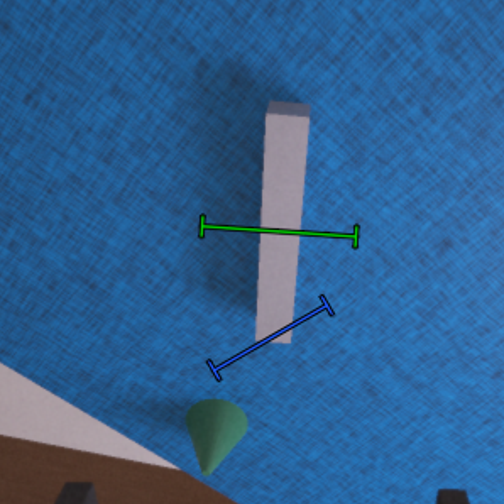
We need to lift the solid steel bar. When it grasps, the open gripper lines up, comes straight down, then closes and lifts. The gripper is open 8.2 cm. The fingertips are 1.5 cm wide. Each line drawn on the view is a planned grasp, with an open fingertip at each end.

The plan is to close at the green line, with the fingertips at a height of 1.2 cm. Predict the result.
It's held firmly, and lifts cleanly.
